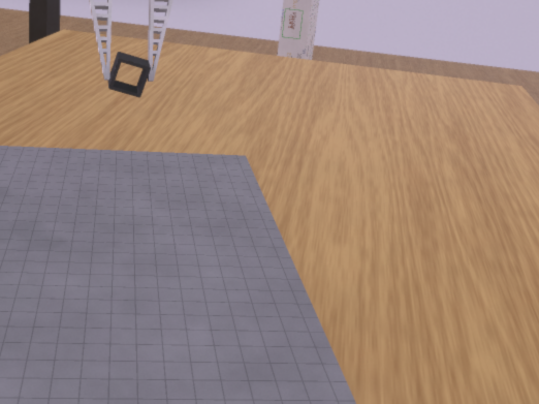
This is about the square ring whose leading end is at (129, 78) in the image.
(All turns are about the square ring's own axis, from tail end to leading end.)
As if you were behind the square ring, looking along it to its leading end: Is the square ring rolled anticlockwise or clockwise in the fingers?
anticlockwise
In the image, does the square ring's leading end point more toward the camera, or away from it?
toward
